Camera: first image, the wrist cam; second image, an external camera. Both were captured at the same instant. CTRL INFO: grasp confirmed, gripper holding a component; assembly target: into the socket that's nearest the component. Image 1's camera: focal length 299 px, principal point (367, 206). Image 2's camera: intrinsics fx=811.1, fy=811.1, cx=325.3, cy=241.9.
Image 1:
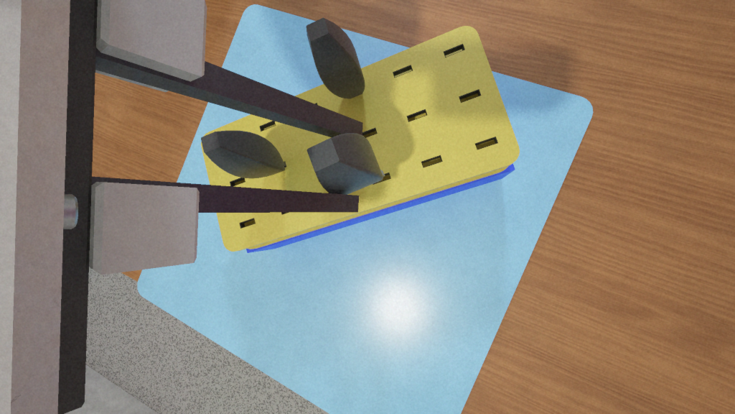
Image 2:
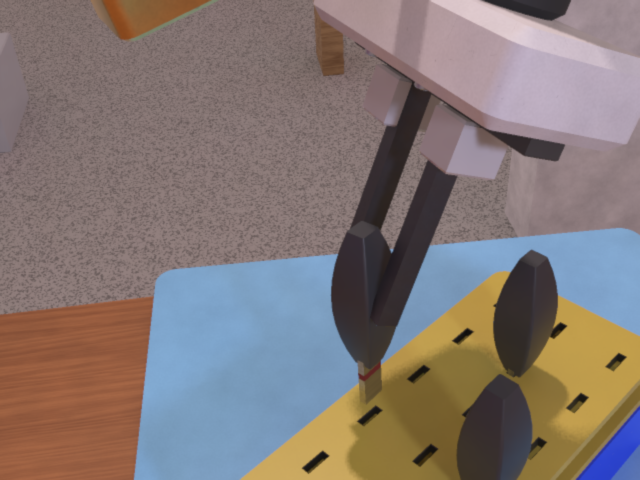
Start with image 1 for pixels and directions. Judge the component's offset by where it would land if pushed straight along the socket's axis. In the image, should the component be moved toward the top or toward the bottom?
Top
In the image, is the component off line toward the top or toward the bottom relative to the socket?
Toward the bottom
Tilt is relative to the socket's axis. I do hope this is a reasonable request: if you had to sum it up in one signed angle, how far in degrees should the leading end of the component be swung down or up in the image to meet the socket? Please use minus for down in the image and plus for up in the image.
-4°
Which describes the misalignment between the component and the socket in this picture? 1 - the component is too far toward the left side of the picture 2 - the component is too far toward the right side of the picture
1
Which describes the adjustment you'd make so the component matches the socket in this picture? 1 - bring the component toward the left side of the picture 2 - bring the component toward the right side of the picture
2
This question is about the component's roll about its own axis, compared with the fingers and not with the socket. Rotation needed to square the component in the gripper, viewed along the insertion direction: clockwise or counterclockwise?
Clockwise
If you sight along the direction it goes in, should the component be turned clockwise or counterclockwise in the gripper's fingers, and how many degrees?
Clockwise, 25 degrees
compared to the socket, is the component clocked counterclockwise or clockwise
counterclockwise
